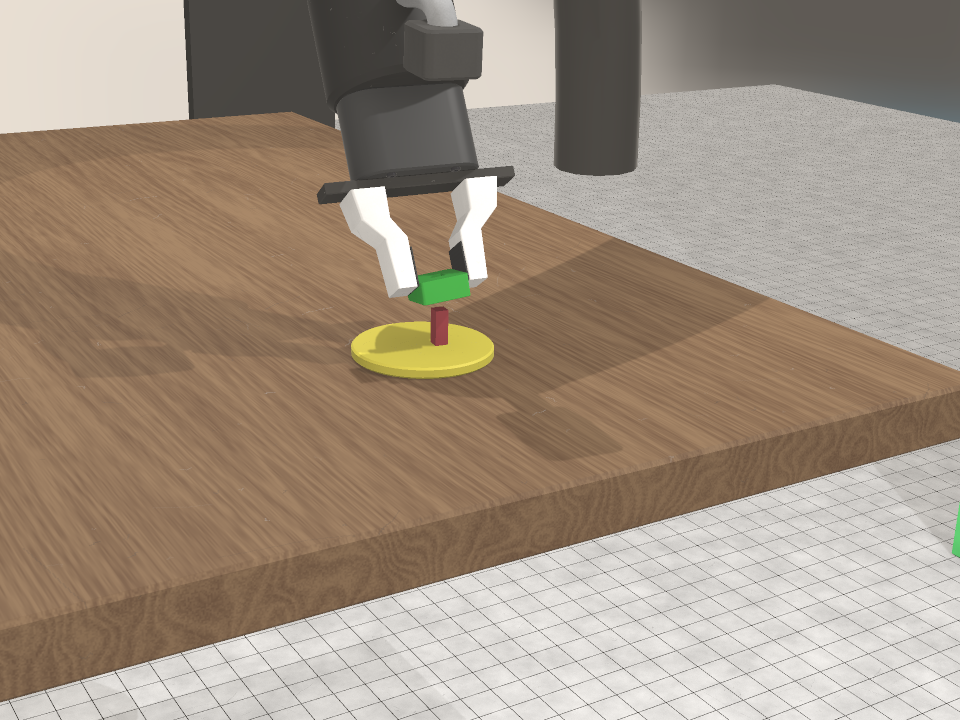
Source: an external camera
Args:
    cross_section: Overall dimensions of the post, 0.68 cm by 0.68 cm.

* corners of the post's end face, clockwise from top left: (430, 307), (443, 306), (448, 310), (436, 311)
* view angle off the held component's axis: 80°
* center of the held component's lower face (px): (439, 298)
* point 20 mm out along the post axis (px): (440, 270)

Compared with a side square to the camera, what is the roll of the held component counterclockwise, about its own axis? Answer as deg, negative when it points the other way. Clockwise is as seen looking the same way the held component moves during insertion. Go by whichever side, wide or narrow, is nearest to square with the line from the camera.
19

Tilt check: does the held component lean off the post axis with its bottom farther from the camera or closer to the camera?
closer

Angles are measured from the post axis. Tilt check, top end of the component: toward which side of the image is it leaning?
Left

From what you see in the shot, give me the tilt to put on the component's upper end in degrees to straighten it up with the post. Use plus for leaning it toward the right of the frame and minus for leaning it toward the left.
10°
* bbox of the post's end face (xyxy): [430, 306, 448, 311]
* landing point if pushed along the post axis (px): (439, 308)
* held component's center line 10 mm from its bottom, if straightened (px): (439, 278)
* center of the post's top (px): (439, 308)

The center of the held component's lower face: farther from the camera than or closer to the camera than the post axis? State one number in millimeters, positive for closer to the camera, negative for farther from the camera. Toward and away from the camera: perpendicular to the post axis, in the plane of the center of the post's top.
-0.6
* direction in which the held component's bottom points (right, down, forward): [0.15, 0.96, 0.22]
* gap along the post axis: 5.5 mm
